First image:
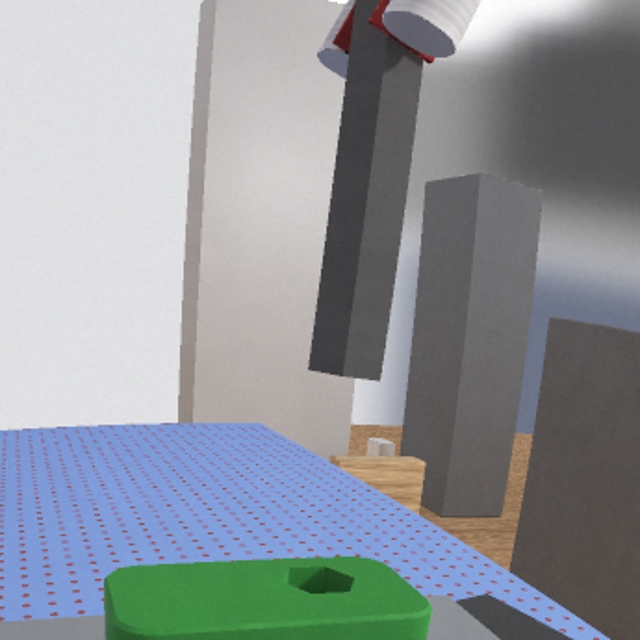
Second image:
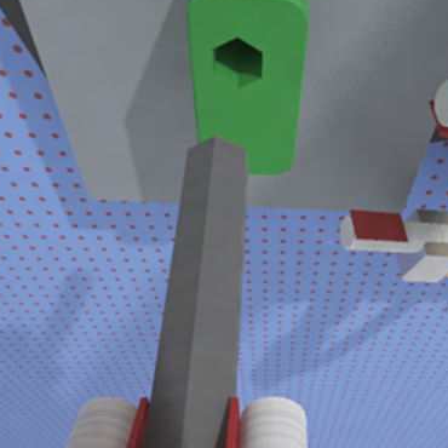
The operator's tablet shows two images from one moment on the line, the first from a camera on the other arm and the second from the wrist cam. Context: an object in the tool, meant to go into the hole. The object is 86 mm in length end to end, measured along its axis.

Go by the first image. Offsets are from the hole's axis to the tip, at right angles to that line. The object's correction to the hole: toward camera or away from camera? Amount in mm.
Toward camera, 3.0 mm.

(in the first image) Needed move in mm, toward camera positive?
3.0 mm

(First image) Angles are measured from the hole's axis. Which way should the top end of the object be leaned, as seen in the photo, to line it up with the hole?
Left

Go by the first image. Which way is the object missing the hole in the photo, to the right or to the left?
It's missing it to the right.

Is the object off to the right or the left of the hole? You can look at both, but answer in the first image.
It's off to the right.

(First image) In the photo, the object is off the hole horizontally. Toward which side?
The right side
